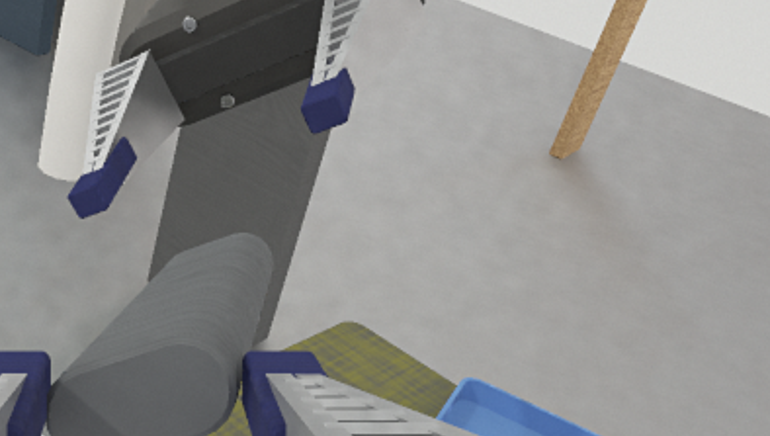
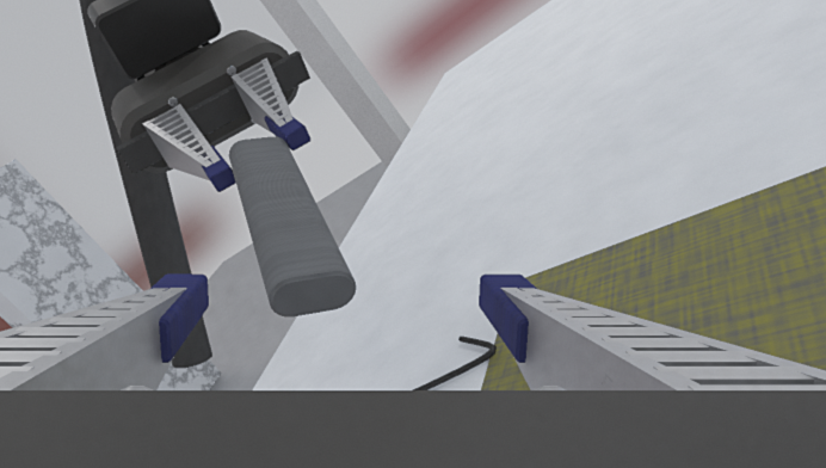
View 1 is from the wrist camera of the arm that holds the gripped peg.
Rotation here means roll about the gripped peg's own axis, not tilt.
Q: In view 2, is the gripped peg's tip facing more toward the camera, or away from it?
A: Toward
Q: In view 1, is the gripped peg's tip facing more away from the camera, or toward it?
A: Away
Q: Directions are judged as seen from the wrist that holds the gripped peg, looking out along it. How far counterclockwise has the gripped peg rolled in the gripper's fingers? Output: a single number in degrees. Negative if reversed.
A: 20
